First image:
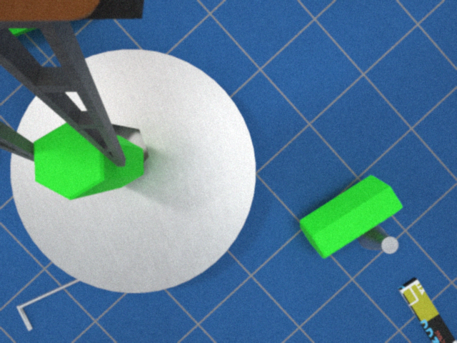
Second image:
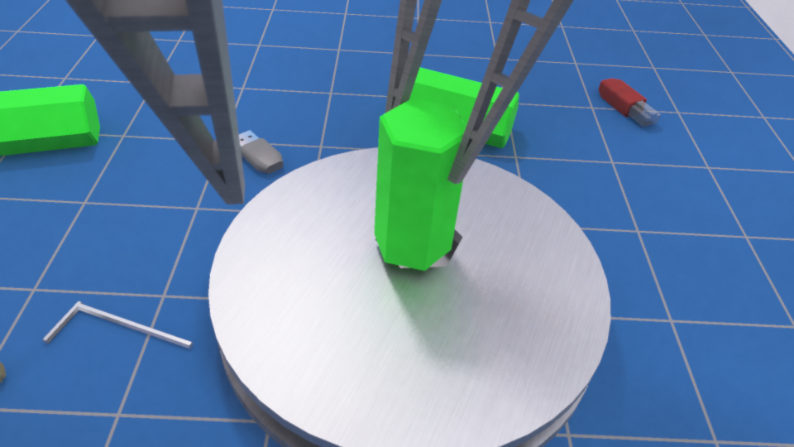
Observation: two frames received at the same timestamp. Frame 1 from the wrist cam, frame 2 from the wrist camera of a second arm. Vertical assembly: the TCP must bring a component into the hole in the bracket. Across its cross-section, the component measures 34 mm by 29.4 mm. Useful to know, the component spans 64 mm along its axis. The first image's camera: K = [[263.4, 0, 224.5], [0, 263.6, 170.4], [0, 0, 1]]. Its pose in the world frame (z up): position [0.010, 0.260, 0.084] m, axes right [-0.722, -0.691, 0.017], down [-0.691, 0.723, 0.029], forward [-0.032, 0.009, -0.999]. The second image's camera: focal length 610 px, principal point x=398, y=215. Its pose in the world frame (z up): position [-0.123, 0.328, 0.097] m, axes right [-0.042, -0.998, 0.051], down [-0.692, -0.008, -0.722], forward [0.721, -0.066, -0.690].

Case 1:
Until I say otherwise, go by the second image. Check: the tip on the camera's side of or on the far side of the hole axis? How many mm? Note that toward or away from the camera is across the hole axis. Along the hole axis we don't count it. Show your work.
The second image: tip at x=412, y=243, hole at x=419, y=238
The first image: tip at x=121, y=162, hole at x=120, y=151
Let g be the gap along the axis, d the offset away from the second image's camera, and s the offset to the right in the second image
s ≈ -2.9 mm
In the second image it looks -2.6 mm out along the axis: 0.7 g + 0.71 d + 0.01 s = -2.6
In the first image it looks 7.2 mm across the axis (down is positive): -0.7 d - 0.71 s = 7.2
Solving: g = 3.8 mm, d = -7.3 mm
Final answer: camera's side, 7.3 mm

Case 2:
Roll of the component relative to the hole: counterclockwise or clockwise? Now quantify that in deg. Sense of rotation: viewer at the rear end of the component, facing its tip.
clockwise, 18°

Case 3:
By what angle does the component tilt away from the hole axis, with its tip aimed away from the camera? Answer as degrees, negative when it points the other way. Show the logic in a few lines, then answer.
Tip at x=412, y=243
50 mm back along its center line: x=422, y=152
If it were straight, that would be at x=420, y=151
The difference has a component of 0.3 px towards the camera
At about 1.63 px/mm, that's 0.3 / 1.63 = 0.2 mm
Its rear end leans asin(0.2 / 50) = 0° that way
Final answer: 0

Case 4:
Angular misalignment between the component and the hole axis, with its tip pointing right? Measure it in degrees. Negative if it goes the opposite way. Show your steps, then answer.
Tip at x=412, y=243
50 mm back along its center line: x=422, y=152
If it were straight, that would be at x=420, y=151
The difference has a component of 1.3 px right
At about 2.66 px/mm, that's 1.3 / 2.66 = 0.5 mm
Its rear end leans asin(0.5 / 50) = 1° that way, so its tip points left
Final answer: -1

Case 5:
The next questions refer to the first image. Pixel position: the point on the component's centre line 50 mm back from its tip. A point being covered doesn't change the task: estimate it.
x=83, y=161

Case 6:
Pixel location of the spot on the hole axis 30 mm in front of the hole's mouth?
x=100, y=148

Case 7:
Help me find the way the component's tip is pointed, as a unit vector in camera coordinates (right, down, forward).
[-0.03, -0.03, 1.00]

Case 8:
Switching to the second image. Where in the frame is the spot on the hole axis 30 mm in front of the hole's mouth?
x=424, y=187

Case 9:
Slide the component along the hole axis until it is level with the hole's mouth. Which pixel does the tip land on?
x=411, y=249

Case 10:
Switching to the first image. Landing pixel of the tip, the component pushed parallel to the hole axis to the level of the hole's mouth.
x=123, y=162
